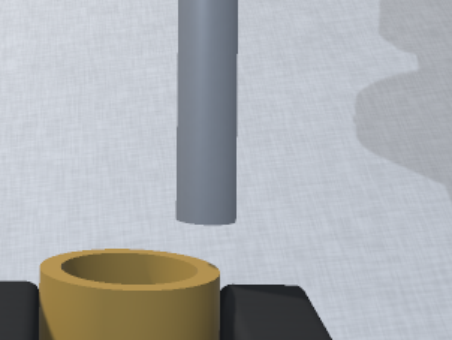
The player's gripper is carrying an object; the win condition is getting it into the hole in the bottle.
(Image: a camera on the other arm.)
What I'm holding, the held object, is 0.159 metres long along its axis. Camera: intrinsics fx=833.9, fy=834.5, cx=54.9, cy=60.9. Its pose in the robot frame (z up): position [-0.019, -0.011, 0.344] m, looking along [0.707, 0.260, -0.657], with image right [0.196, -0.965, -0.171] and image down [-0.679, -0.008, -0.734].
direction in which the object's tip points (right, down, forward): [-0.01, 1.00, -0.02]
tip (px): [205, 219]
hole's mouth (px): [128, 267]
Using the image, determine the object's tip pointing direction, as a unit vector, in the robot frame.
[-0.69, 0.00, -0.72]
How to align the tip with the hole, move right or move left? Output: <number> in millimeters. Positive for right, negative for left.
-7.5
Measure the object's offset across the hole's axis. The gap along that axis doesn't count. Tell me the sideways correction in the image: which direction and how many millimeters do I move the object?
Left, 7.5 mm
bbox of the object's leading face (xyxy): [176, 214, 235, 225]
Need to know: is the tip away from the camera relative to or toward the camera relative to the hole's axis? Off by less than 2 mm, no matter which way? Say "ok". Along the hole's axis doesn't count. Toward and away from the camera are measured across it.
away
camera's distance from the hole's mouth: 8.4 cm
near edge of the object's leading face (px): [207, 225]
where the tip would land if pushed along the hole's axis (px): [205, 262]
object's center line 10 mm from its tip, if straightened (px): [206, 119]
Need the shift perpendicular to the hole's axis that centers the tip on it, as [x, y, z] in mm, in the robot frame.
[-3.3, 6.9, 3.1]
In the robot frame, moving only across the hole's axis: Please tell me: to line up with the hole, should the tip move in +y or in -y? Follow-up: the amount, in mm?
+y, 6.9 mm
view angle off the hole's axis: 77 deg
